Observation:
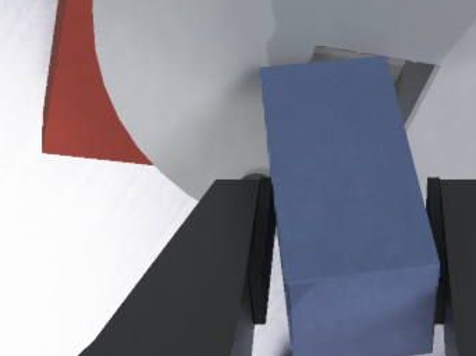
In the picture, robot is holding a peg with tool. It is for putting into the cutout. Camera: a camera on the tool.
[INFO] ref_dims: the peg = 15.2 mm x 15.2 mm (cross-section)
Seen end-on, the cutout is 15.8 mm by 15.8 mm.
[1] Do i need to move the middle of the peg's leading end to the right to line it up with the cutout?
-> Yes

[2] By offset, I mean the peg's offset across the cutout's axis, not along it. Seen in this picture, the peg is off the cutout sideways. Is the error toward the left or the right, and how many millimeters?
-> Toward the left, 4 mm

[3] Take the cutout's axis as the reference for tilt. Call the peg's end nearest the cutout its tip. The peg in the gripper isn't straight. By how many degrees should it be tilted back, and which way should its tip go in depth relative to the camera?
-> 3°, tip toward the camera

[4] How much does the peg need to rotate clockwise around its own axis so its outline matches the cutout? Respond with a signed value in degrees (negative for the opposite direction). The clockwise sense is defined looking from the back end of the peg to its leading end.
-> 19

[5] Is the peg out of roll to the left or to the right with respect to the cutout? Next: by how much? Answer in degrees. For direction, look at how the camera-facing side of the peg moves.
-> Left, 19°

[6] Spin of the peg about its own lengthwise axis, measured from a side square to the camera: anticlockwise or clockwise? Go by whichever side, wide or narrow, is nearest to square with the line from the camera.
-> Clockwise

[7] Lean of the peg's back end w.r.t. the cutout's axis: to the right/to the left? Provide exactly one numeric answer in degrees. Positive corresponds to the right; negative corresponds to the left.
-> 0

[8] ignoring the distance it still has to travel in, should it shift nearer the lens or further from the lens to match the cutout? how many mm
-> further from the lens, 3 mm
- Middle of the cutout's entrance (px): (357, 104)
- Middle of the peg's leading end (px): (324, 107)
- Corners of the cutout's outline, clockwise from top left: (317, 48), (436, 67), (392, 153), (281, 139)
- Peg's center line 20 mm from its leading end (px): (346, 226)
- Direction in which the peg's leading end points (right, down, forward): [-0.15, -0.73, 0.67]
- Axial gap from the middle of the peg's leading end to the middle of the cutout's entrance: 2 mm
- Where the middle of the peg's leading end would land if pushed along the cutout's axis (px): (322, 96)
